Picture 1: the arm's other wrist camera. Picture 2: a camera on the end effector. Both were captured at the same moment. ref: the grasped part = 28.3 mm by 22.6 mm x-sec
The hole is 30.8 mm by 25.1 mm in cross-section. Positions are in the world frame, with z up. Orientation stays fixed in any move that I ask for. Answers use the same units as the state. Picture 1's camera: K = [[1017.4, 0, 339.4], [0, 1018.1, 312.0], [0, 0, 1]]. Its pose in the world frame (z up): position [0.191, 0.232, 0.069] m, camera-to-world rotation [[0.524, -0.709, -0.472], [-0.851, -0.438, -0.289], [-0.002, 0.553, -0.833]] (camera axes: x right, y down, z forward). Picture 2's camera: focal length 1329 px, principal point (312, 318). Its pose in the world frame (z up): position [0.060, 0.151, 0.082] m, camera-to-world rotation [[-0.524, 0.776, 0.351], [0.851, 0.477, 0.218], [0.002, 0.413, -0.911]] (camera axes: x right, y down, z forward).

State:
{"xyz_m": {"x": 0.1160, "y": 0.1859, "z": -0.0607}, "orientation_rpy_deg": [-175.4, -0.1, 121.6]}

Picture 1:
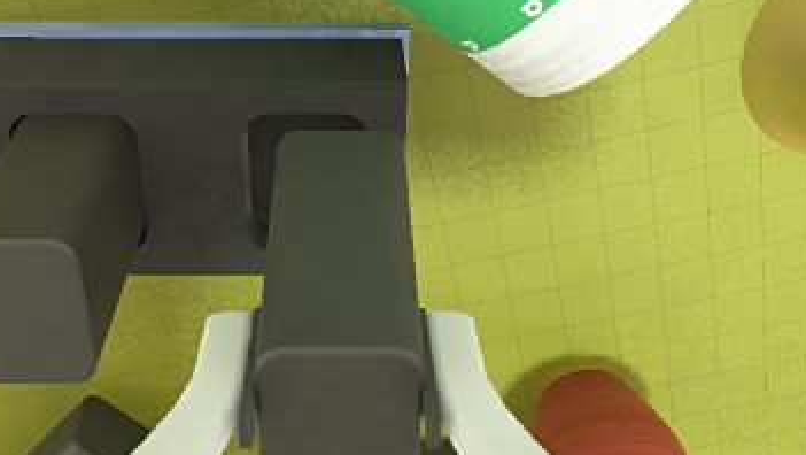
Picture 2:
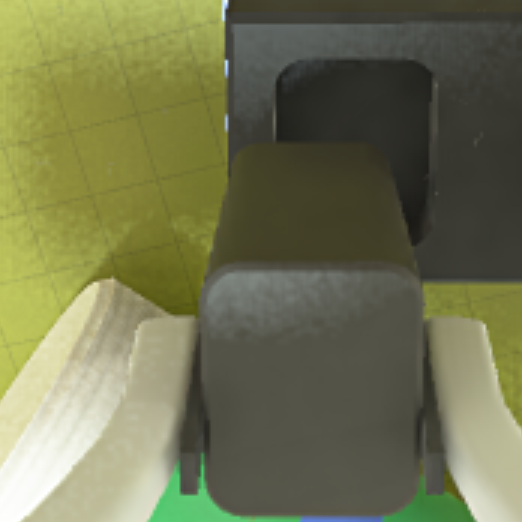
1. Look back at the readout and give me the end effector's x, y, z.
{"x": 0.1160, "y": 0.1859, "z": -0.0607}

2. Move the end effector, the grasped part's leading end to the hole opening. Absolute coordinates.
{"x": 0.1069, "y": 0.1883, "z": -0.0785}

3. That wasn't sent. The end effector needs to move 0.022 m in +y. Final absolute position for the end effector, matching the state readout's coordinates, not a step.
{"x": 0.1160, "y": 0.2079, "z": -0.0607}
